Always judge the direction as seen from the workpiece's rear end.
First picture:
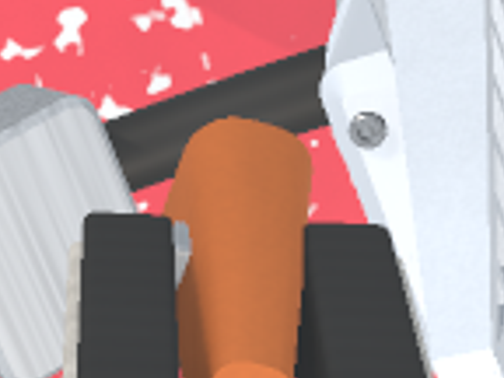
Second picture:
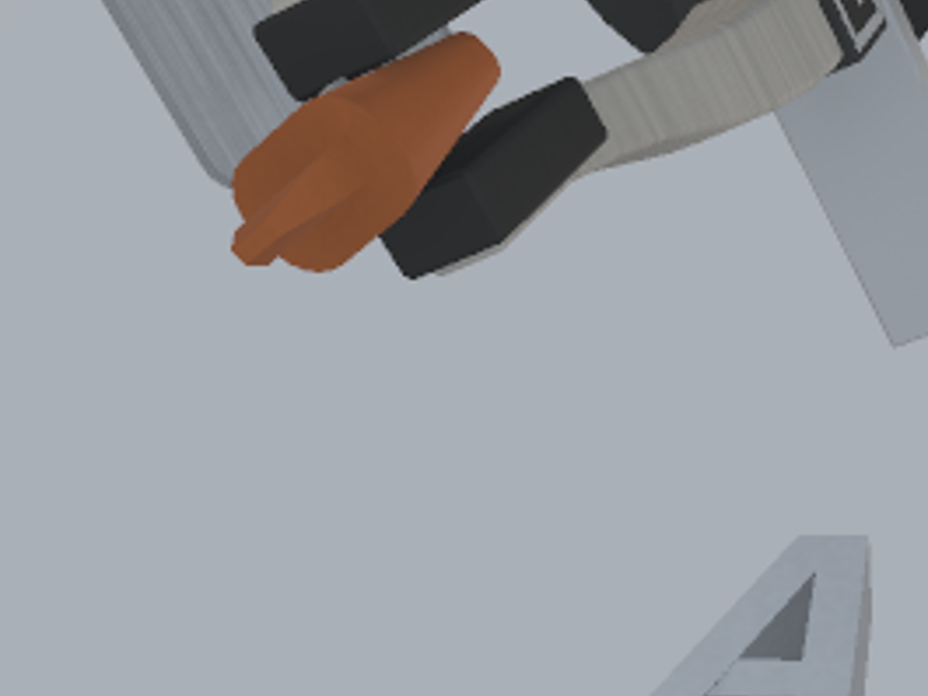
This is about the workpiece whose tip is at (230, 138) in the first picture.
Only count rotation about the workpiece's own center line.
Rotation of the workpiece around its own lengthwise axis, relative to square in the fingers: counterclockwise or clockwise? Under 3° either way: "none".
clockwise
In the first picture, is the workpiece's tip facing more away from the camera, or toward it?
away
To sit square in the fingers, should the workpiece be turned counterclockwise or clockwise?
counterclockwise
